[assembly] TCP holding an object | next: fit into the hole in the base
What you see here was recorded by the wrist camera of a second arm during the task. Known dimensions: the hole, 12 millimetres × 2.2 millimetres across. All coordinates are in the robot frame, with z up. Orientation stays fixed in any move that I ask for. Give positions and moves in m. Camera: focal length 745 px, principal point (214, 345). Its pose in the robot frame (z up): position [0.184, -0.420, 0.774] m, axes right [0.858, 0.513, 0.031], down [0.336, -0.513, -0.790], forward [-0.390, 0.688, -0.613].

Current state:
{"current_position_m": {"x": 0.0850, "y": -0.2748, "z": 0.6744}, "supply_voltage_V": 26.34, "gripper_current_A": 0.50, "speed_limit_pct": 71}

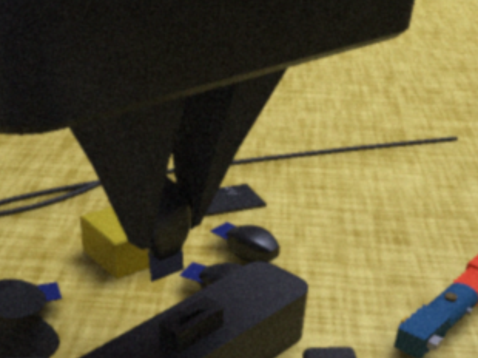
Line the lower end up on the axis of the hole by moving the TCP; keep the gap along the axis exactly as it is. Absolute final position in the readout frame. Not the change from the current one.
{"x": 0.0924, "y": -0.2726, "z": 0.6744}
